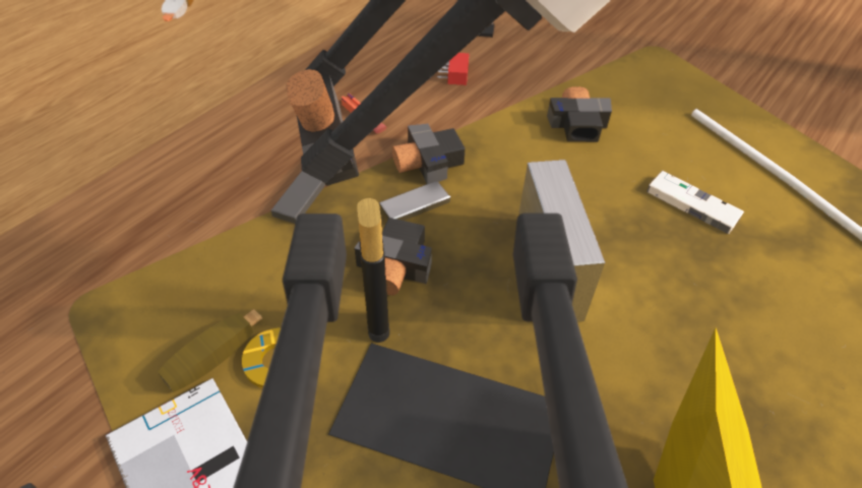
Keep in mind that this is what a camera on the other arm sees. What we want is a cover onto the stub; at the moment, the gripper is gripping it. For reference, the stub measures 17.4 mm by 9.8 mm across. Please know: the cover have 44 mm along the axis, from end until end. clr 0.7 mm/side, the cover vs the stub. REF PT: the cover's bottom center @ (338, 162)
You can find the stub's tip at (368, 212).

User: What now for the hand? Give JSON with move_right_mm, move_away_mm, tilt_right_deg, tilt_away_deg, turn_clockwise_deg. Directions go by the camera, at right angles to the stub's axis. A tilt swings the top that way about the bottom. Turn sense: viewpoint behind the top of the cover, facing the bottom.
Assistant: {"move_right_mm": 10.8, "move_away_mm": -18.2, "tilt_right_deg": 12, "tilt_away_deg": 6, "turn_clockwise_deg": 5}
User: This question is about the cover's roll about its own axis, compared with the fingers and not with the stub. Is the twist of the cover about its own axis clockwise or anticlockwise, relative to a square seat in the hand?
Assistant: Anticlockwise
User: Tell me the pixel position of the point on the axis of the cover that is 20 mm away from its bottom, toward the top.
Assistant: (324, 131)
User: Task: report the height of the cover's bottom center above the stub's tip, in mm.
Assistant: 14.1
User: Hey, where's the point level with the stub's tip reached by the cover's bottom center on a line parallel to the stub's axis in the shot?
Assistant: (341, 185)
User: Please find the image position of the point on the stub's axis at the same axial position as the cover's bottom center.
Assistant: (366, 189)
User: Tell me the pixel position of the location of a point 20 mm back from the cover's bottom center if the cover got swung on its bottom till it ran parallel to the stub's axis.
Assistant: (334, 126)
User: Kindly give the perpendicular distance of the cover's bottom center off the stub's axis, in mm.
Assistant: 21.2
